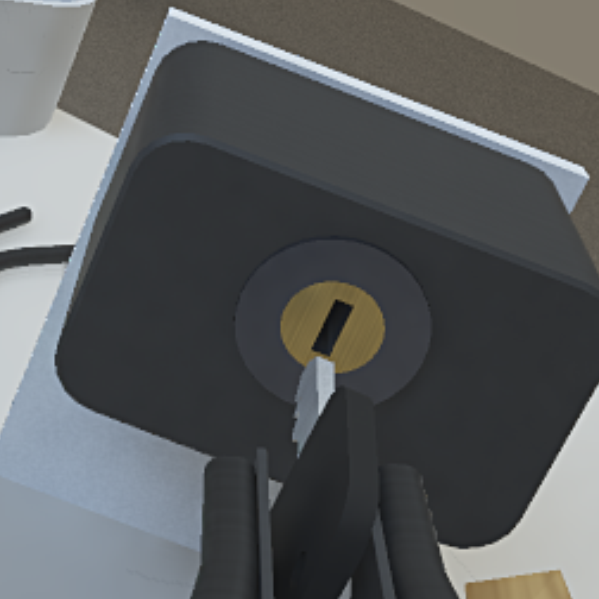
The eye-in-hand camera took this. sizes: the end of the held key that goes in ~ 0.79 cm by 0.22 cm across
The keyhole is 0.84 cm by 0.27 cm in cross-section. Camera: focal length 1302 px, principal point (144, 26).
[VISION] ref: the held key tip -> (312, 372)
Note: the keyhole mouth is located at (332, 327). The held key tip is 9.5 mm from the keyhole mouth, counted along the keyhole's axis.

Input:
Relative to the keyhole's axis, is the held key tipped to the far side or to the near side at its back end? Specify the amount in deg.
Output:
near side, 1°
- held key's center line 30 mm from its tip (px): (312, 523)
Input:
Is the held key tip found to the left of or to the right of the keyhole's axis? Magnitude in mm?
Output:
left, 3 mm
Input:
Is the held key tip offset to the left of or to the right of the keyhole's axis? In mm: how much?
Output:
left, 3 mm
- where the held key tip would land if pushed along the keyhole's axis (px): (310, 333)
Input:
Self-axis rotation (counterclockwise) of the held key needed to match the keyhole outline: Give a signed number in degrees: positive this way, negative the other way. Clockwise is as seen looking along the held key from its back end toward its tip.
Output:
1
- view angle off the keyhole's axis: 30°
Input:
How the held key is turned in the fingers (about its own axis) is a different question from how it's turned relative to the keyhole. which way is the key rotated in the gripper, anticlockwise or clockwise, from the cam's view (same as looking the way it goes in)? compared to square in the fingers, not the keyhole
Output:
clockwise
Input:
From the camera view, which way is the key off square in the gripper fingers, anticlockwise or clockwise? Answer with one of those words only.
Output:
clockwise
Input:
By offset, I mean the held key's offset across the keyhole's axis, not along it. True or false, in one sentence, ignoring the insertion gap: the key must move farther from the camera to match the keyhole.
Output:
False, it must not move farther from the camera.
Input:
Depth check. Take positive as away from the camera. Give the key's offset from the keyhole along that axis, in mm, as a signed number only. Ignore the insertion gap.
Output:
+1
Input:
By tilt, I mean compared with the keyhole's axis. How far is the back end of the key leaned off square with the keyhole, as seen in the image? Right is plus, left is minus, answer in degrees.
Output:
-2°
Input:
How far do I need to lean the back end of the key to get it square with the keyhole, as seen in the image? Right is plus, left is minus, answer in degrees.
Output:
2°
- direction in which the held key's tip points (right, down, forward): [0.12, -0.28, 0.95]
